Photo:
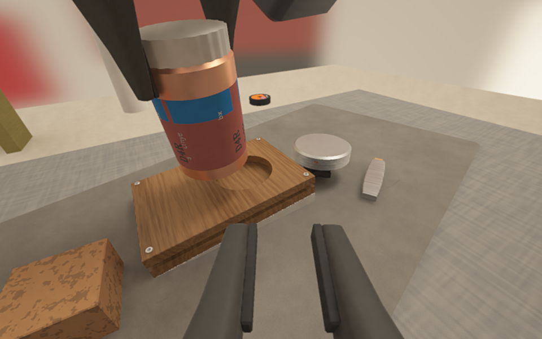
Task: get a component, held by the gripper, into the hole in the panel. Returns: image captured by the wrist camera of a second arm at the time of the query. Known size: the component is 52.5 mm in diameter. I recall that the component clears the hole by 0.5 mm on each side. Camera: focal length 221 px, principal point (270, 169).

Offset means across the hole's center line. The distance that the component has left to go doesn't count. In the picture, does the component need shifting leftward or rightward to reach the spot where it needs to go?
It needs shifting rightward.
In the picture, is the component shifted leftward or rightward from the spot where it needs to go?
It's shifted leftward.
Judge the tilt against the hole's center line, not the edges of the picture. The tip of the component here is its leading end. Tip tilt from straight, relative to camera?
8° away from the camera.
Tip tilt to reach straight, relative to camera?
8° toward the camera.
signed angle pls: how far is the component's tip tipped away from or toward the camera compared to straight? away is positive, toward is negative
+8°
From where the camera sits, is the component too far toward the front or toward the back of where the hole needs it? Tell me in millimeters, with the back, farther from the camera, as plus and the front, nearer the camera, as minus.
-13.7 mm
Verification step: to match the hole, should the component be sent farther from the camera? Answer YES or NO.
YES
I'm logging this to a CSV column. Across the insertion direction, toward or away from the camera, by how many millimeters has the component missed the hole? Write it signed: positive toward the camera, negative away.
13.7
